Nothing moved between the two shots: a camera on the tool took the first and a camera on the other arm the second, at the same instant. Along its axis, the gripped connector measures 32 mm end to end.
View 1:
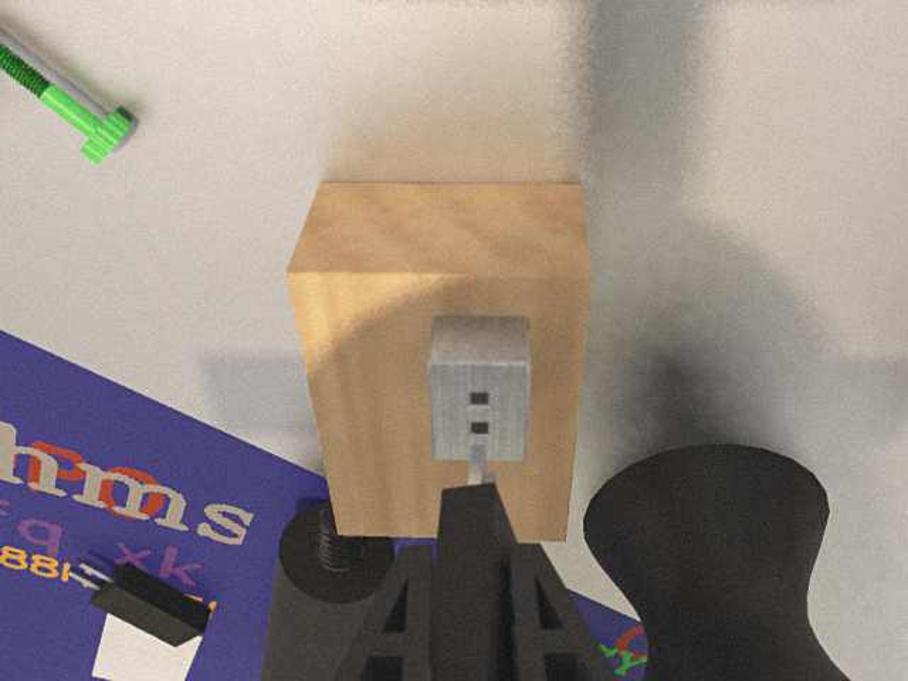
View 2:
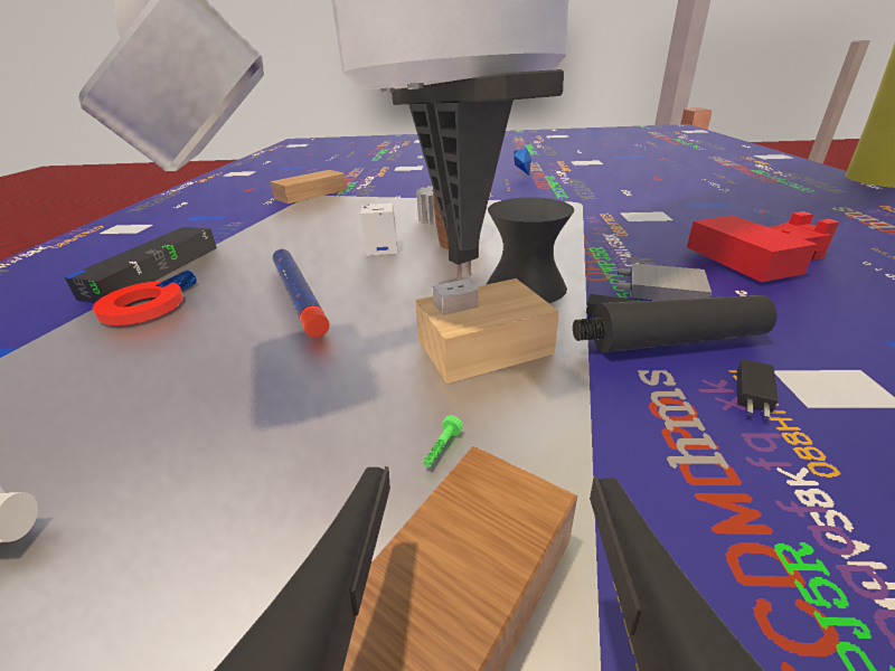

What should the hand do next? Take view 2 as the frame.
Twist the gripped connector 14 degrees clockwise, as seen from its tail end. Shift the gripped connector 3.9 mm left and 2.4 mm towards the camera. Then guide it straight in.
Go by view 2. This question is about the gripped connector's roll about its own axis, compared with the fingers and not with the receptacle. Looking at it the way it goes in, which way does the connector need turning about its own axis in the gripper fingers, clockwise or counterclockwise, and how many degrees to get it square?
14° clockwise
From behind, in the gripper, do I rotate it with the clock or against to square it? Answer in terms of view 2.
with
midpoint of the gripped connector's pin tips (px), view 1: (484, 462)
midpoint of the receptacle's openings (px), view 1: (479, 415)
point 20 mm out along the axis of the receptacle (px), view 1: (472, 554)
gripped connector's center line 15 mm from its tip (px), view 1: (478, 567)
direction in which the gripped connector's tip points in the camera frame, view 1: [0.07, -0.63, 0.77]
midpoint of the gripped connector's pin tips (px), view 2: (464, 276)
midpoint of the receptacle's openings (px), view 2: (455, 287)
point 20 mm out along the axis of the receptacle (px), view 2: (453, 242)
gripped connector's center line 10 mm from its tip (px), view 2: (463, 255)
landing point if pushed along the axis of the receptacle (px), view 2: (464, 284)
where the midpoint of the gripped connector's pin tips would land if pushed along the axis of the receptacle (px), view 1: (485, 441)
